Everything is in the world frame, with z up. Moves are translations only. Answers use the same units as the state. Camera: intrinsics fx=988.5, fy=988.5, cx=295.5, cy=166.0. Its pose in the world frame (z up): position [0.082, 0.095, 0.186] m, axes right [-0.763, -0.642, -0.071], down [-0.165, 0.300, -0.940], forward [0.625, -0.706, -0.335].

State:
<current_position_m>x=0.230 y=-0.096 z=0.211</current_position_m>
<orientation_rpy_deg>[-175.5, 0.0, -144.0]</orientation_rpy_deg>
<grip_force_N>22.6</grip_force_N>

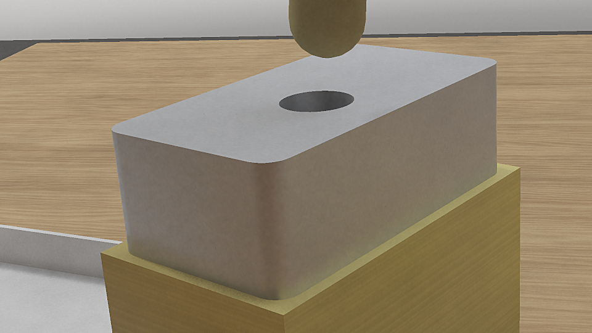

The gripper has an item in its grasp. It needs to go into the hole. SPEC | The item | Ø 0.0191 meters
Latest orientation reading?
[-175.5, 0.0, -144.0]

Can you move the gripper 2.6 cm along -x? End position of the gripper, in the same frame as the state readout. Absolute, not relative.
x=0.204 y=-0.096 z=0.211
